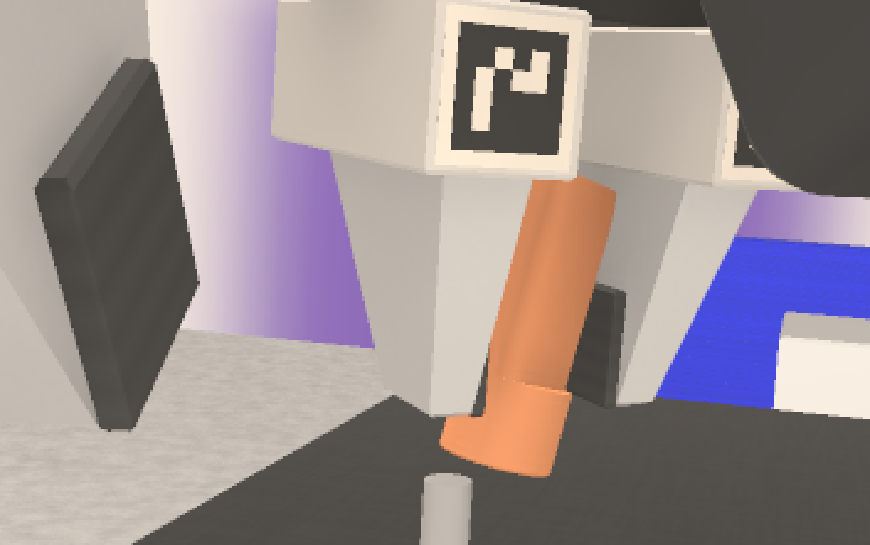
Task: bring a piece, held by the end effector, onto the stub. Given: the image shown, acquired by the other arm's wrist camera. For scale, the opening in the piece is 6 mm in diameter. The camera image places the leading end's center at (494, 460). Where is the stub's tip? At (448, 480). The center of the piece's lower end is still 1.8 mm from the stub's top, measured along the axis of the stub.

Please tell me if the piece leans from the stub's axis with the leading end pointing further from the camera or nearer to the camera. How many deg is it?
nearer, 6.8°

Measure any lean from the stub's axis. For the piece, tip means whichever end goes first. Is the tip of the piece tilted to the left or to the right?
The tip is tilted to the left.

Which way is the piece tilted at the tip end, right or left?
Left

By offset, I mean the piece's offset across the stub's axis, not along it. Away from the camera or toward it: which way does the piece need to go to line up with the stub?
toward

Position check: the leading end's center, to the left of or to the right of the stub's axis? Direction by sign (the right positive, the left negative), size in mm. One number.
5.4

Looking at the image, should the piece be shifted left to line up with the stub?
Yes

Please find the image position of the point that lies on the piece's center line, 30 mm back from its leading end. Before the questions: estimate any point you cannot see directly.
(561, 222)

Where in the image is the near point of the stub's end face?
(447, 486)

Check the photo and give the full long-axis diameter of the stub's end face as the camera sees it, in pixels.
48 px

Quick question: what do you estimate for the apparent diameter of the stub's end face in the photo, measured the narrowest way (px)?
13 px

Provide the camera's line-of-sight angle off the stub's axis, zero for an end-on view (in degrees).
74.5°

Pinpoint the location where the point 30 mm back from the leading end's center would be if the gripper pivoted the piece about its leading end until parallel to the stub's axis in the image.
(509, 213)

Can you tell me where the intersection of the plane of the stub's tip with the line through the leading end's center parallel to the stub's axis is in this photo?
(493, 475)
